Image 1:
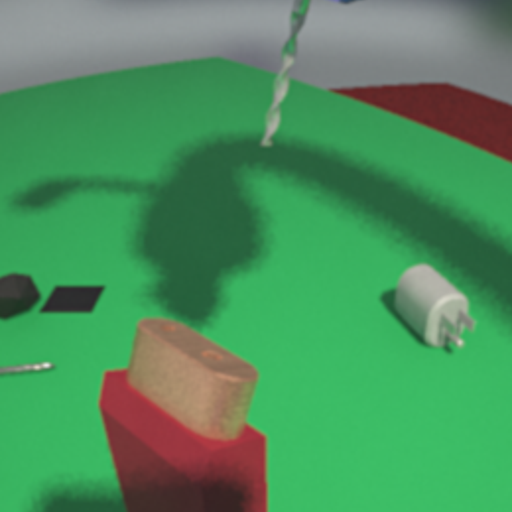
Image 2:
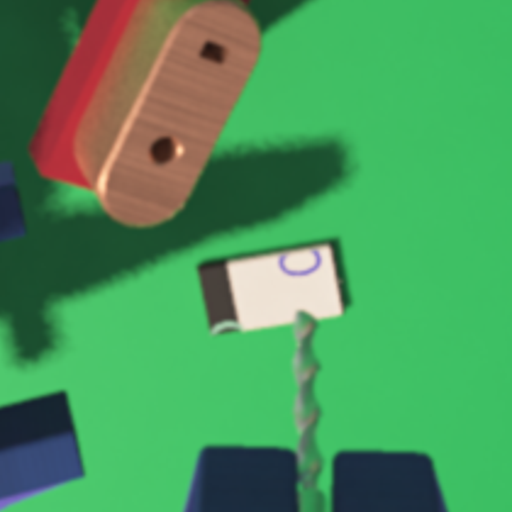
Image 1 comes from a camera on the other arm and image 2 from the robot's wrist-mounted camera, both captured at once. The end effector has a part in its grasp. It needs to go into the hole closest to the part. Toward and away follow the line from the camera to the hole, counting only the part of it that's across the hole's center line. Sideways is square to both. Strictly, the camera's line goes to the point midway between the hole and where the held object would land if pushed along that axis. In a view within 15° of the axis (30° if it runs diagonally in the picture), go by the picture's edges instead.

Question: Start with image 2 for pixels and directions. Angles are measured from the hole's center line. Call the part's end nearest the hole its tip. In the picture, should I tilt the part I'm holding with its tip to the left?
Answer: Yes
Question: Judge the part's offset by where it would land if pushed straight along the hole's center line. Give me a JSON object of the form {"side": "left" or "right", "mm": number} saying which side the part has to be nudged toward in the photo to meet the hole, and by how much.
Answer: {"side": "left", "mm": 2.4}
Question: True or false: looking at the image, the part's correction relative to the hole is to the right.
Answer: False
